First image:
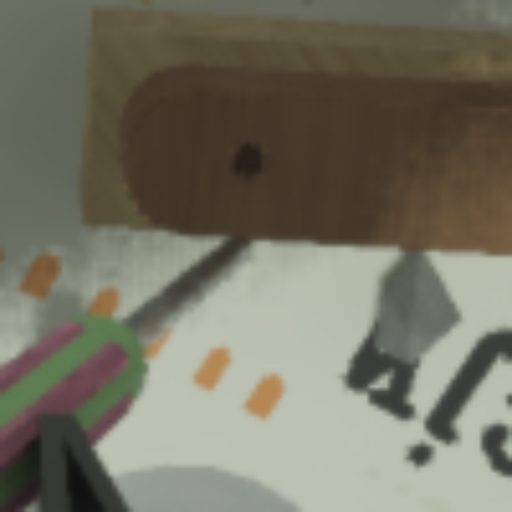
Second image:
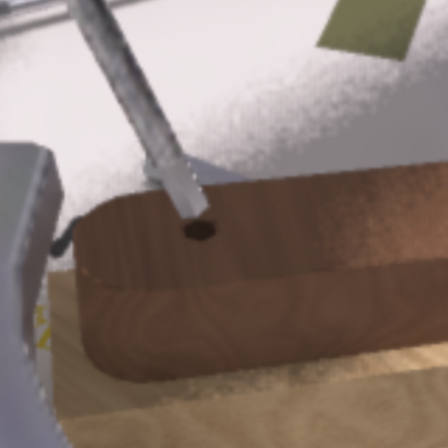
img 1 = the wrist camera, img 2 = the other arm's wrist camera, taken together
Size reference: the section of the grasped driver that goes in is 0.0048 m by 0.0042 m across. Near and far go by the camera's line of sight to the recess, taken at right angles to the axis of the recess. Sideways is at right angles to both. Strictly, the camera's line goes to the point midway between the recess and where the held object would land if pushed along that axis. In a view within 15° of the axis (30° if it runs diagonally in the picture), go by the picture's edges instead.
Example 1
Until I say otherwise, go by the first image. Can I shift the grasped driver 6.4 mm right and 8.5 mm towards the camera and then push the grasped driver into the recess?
Not yet. Tilt the grasped driver's rear end 17° right and 12° away from the camera, pivoting on its leading end. Turn it 4° clockwise, as seen from its rear end. Then make that move, and push it straight in.
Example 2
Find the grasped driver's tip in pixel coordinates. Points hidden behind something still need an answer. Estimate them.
[239, 248]
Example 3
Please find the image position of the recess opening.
[249, 161]
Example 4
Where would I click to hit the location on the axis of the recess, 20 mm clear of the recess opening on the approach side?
[264, 196]
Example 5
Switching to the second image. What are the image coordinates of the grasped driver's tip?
[194, 208]
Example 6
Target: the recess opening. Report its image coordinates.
[199, 227]
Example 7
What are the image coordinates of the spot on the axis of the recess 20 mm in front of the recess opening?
[197, 122]
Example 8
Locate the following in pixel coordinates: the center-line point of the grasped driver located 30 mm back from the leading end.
[106, 41]
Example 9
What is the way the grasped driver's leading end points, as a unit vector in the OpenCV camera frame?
[0.29, 0.77, 0.57]
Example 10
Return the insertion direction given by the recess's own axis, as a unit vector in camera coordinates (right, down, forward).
[-0.07, 0.82, 0.57]
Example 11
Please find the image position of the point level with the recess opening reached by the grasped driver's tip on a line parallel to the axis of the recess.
[196, 273]
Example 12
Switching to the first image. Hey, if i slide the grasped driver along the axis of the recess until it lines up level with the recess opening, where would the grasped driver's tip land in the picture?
[231, 225]
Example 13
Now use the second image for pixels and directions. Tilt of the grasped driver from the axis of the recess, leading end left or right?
Right
